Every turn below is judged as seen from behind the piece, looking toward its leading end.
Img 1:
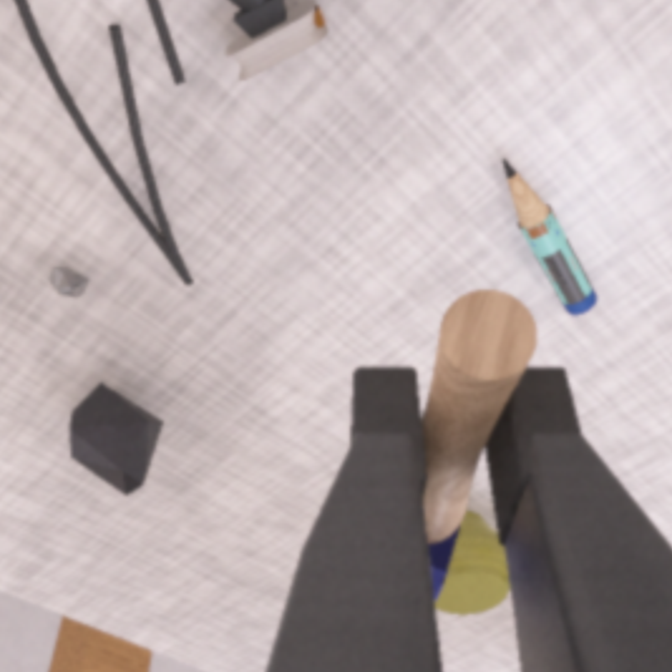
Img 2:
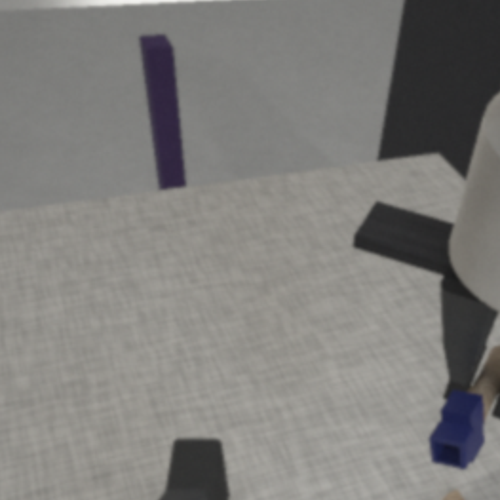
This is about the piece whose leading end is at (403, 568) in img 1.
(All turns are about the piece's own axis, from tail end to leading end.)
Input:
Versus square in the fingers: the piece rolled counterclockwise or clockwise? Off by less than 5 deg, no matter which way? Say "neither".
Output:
Clockwise
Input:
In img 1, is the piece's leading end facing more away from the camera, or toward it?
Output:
Away
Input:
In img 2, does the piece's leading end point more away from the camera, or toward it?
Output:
Toward
